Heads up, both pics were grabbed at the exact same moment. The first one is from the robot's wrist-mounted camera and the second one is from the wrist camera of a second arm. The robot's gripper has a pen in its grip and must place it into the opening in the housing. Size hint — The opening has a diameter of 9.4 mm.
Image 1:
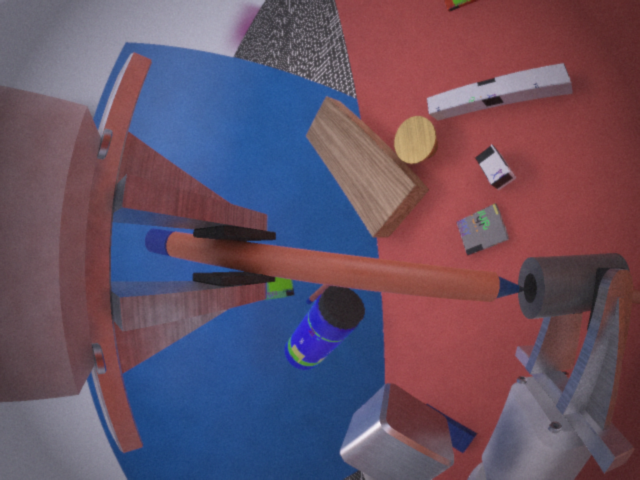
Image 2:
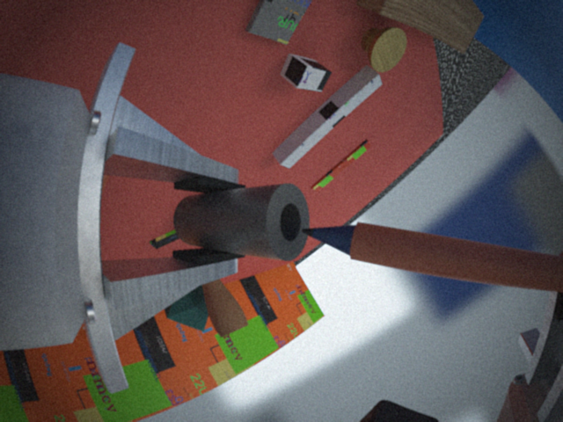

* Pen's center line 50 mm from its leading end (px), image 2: [505, 266]
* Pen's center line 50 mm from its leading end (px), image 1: [366, 273]
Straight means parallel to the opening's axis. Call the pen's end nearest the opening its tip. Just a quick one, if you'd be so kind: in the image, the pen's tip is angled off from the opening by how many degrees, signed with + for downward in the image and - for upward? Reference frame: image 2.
-9°
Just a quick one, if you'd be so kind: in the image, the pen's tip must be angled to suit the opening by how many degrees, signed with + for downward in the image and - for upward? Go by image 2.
+9°
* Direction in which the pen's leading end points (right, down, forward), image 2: [-0.87, -0.15, 0.47]
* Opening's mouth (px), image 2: [291, 222]
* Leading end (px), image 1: [524, 289]
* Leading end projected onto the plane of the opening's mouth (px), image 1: [532, 288]
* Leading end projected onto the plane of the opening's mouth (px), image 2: [291, 230]
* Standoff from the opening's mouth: 3.2 mm
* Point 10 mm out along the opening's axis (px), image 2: [328, 222]
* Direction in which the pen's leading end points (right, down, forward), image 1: [0.98, 0.12, -0.16]
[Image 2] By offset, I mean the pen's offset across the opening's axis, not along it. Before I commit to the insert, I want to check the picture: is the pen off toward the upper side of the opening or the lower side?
It's off toward the lower side in the picture.
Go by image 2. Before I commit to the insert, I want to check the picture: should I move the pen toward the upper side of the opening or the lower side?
Move it toward the upper side in the picture.
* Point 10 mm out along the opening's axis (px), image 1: [503, 289]
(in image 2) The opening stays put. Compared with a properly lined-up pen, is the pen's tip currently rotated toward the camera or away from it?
The tip is rotated 8° toward the camera.
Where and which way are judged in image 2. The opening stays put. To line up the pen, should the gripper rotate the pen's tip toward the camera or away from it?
Rotate the tip 8° away from the camera.
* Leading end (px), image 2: [302, 230]
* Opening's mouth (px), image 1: [529, 288]
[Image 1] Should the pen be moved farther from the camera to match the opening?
Yes
